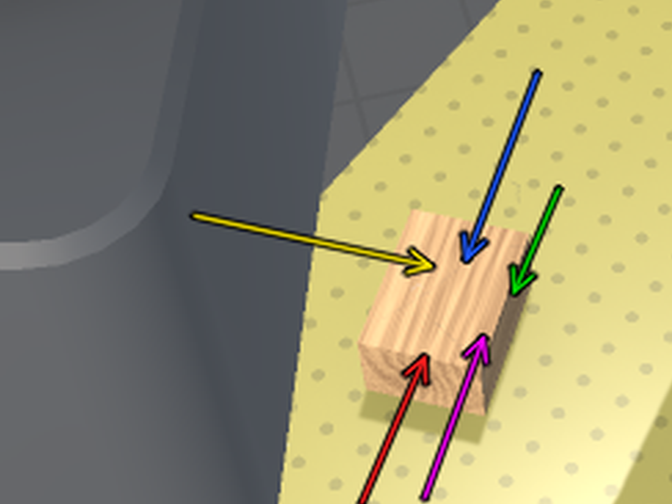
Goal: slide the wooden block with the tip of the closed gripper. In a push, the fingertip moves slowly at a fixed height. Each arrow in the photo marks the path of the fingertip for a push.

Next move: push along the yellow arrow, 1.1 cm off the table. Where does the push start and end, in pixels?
From [194, 215] to [430, 266]

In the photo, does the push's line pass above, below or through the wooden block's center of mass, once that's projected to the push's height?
Above it

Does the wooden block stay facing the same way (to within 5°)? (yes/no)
no
